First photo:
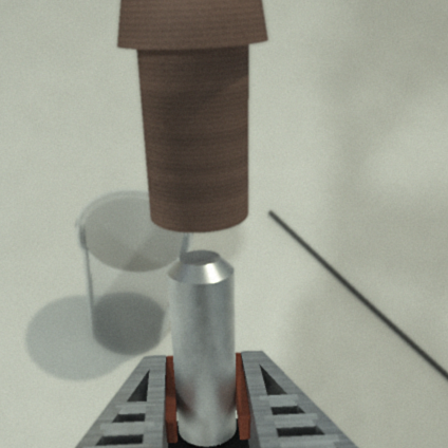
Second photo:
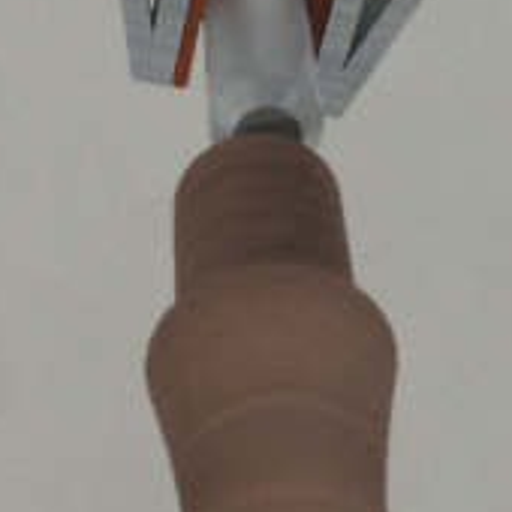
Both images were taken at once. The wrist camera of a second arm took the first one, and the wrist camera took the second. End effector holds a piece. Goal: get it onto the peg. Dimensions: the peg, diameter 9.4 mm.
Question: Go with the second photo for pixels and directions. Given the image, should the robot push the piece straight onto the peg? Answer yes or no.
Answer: No. Move the piece 1.4 mm to the right and 3.4 mm toward the viewer. Then slide it straight on.
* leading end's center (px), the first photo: (199, 216)
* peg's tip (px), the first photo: (199, 257)
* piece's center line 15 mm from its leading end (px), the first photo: (194, 100)
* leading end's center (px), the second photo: (257, 207)
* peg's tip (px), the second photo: (267, 138)
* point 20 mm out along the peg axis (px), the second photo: (282, 280)
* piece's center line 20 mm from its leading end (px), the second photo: (270, 357)
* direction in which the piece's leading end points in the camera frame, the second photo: [-0.05, -0.70, 0.71]
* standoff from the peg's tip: 4.5 mm
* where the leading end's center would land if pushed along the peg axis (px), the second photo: (254, 177)
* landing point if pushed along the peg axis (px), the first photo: (200, 247)
